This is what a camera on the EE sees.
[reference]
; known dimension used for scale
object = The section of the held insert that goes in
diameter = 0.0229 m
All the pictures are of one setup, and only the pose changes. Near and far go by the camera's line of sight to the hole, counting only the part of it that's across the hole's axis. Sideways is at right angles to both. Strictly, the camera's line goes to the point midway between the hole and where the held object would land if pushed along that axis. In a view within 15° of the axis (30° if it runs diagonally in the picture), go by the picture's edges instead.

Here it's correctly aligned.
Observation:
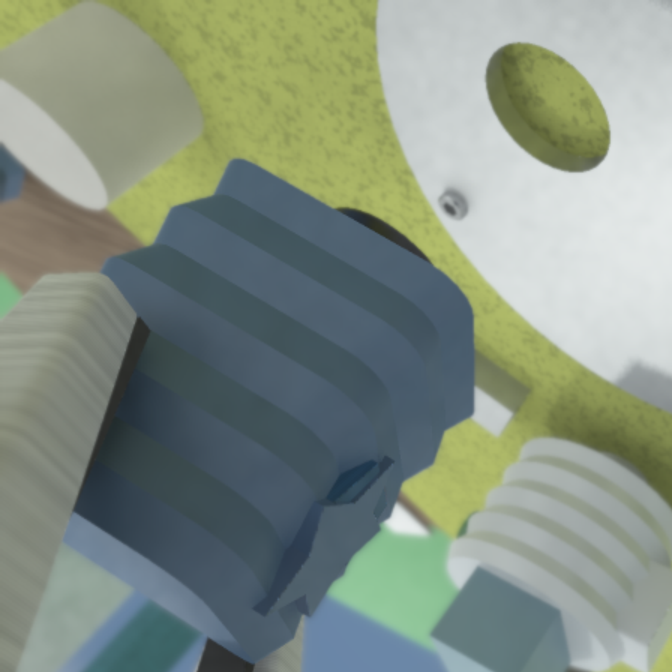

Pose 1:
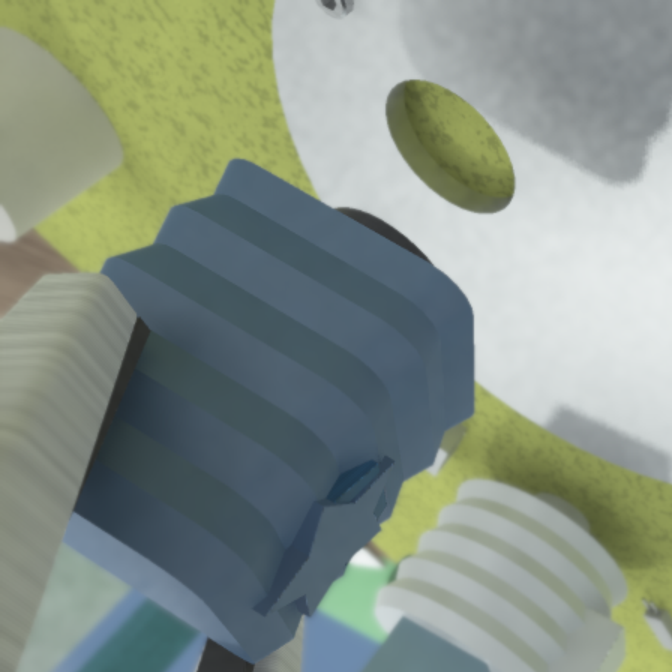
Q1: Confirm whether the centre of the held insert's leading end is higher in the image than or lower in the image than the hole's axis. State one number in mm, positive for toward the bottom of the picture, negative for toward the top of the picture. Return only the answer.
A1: 6.2
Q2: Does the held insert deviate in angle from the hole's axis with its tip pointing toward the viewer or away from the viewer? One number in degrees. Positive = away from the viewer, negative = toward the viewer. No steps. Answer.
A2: -1
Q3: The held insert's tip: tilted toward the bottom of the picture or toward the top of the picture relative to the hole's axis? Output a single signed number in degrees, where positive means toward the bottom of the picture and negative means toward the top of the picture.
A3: -1
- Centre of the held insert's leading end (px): [388, 271]
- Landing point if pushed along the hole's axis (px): [488, 172]

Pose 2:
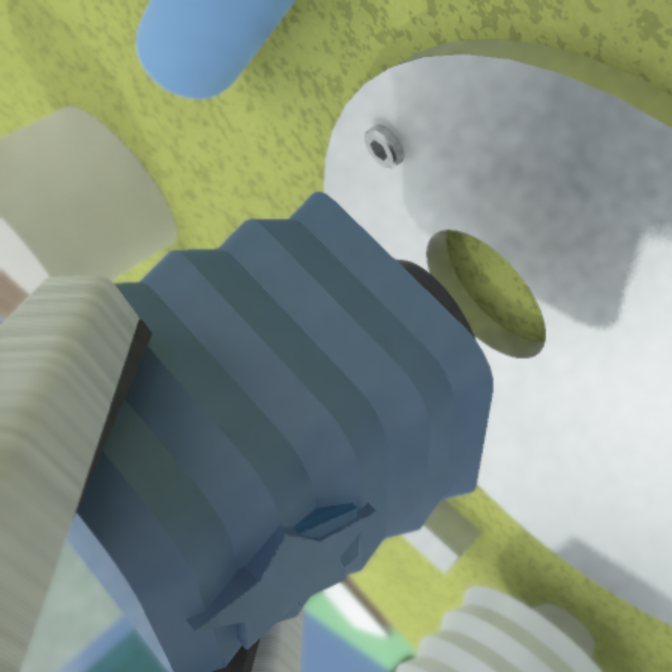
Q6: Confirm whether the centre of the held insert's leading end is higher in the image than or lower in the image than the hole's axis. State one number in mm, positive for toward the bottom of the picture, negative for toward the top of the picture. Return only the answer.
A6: -1.1
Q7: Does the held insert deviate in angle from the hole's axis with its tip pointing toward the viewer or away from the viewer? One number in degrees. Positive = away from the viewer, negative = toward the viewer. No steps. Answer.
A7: 0
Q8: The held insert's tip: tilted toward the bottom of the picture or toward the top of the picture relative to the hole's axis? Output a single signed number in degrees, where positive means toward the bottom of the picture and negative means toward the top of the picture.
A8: 10
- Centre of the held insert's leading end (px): [432, 331]
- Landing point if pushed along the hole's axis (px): [492, 281]

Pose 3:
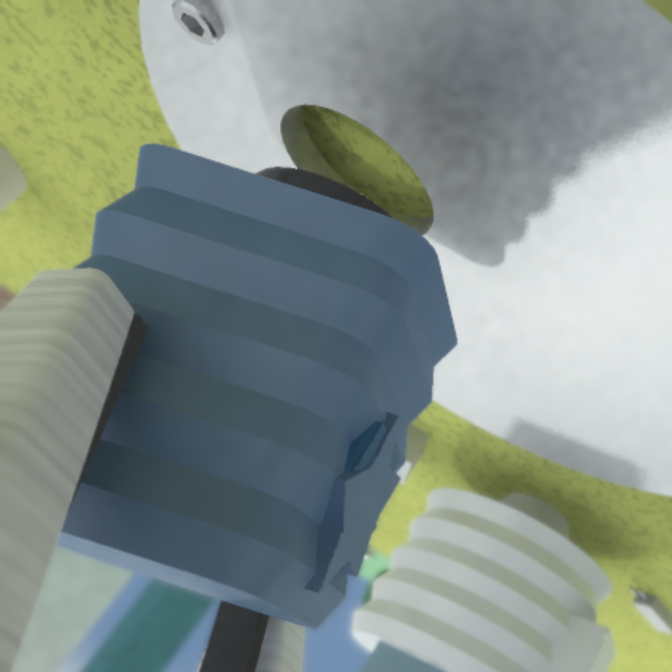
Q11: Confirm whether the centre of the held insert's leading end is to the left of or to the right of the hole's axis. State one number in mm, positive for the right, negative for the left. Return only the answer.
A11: 1.5
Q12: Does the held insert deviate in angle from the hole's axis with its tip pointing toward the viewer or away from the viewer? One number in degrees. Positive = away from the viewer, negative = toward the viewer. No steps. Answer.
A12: -1
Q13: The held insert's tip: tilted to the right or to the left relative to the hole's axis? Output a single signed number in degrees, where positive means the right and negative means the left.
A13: -10
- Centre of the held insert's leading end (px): [334, 221]
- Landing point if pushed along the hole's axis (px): [369, 179]
